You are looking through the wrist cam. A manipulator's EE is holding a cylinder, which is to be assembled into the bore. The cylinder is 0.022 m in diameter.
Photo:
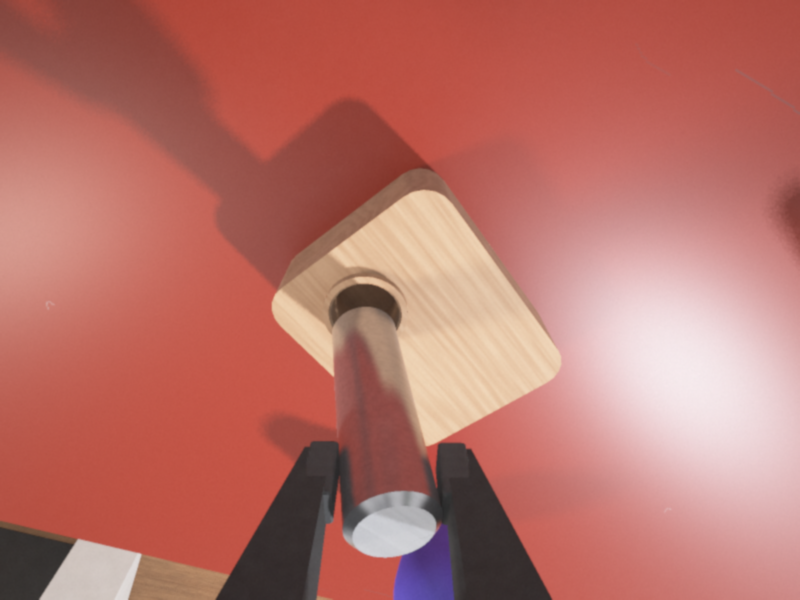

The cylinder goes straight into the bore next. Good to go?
Not yet. Tilt the cylinder's back end 9° to the left, pivoting on its tip. Shift the cylinder 4.3 mm nearer to the camera. Then slide it straight in.
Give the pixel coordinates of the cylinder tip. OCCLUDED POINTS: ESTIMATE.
(363, 330)
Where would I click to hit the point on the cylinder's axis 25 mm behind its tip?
(370, 378)
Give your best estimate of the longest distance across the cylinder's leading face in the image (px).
52
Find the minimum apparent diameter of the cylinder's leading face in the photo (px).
42
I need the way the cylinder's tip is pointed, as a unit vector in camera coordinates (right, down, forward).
[-0.15, -0.52, 0.84]
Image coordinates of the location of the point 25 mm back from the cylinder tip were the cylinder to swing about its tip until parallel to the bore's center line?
(358, 375)
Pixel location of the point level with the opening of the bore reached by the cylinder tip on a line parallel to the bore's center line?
(364, 325)
